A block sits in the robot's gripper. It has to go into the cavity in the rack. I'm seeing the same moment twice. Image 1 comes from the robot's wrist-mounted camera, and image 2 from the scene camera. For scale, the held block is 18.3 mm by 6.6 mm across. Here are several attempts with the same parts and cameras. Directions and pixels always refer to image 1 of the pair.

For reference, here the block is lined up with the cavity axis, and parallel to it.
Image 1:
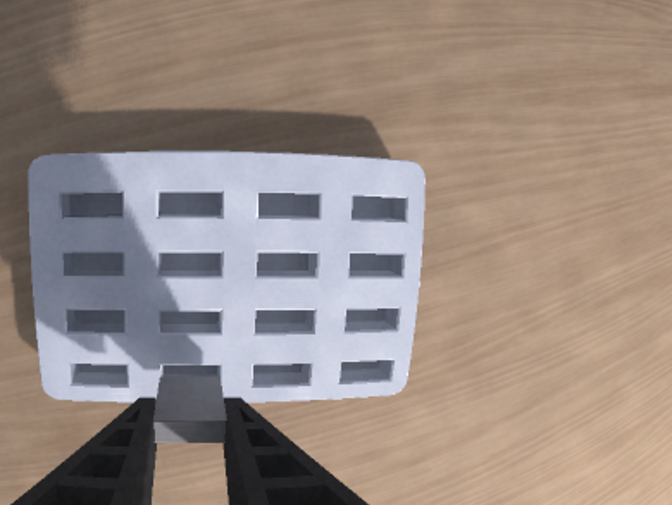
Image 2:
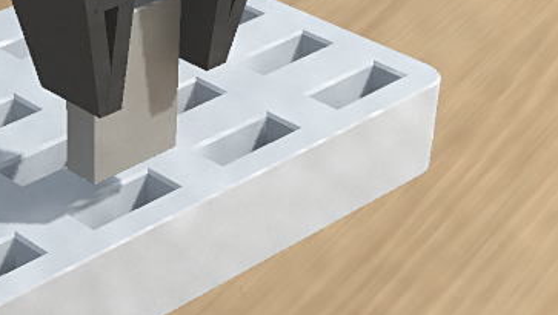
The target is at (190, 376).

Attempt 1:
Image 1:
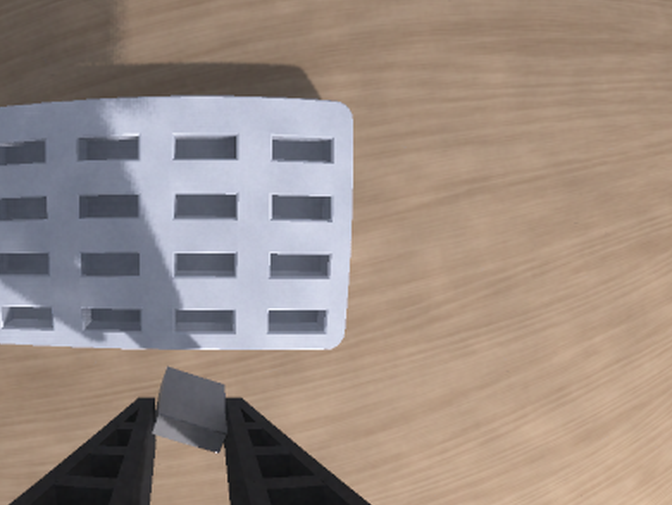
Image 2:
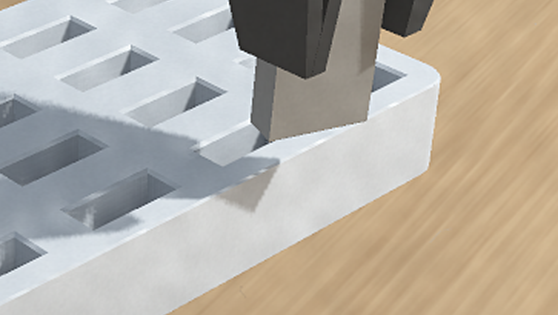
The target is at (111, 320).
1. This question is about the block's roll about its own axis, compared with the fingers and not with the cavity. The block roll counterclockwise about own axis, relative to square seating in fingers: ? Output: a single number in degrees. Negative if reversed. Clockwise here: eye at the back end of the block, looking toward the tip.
-18.7

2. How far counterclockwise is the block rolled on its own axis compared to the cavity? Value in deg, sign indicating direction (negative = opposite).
-18.8

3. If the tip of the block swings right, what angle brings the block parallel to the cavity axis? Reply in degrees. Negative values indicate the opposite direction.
0.7

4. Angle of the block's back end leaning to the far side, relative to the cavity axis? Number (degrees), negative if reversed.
2.4

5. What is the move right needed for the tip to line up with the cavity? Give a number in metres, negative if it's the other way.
-0.030

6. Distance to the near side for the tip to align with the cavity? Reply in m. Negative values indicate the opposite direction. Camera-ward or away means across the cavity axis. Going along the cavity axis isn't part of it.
0.007

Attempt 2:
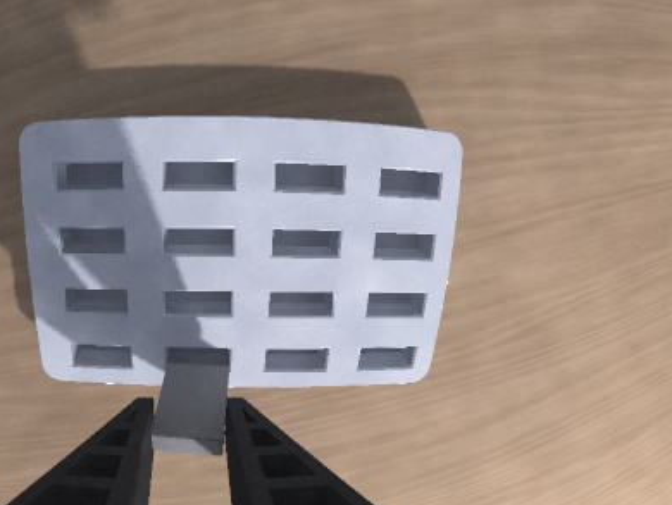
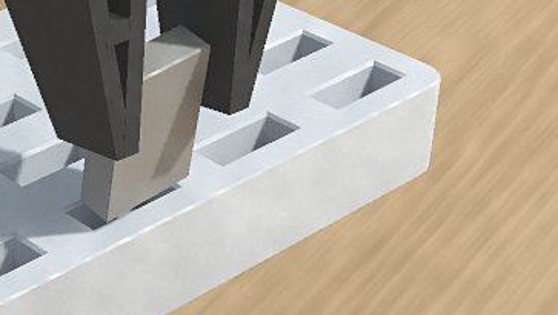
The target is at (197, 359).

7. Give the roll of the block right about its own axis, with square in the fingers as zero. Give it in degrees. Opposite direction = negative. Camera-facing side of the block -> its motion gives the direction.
-1.2

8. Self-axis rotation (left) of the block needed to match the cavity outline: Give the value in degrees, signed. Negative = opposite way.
0.0

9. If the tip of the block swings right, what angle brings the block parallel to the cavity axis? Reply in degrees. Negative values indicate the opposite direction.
-3.5

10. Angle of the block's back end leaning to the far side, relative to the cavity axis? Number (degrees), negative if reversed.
12.0

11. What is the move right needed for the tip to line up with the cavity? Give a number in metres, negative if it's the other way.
0.000

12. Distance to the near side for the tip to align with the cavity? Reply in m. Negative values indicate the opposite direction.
0.003

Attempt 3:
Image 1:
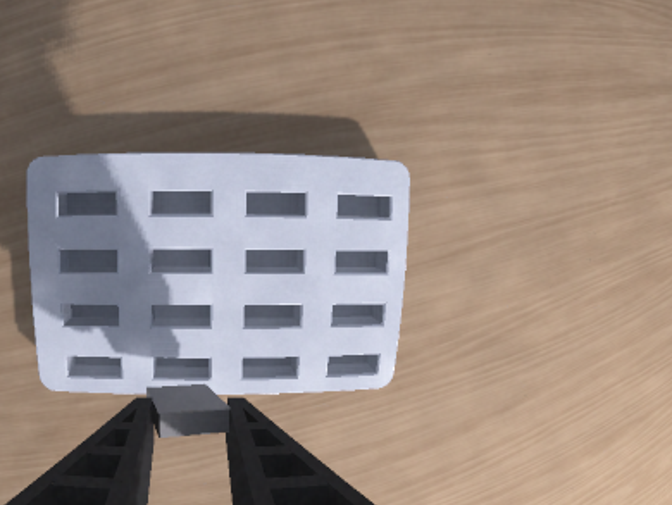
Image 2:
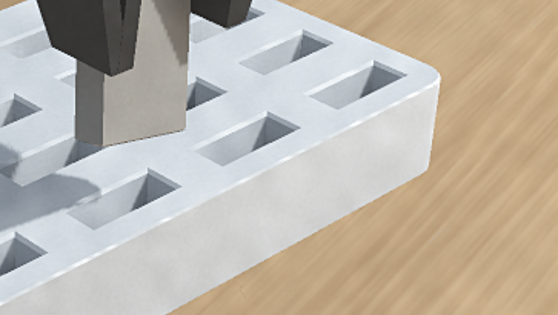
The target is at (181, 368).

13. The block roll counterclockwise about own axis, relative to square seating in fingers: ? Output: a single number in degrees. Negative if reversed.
1.1

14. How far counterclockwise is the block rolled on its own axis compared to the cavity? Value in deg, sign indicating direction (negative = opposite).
0.0

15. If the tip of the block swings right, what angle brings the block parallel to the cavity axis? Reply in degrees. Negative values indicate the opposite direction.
10.8

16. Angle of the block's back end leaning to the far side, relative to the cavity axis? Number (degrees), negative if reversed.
-12.0

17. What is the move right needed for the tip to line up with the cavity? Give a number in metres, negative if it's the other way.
0.001

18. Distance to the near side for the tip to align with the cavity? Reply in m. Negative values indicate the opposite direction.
0.003
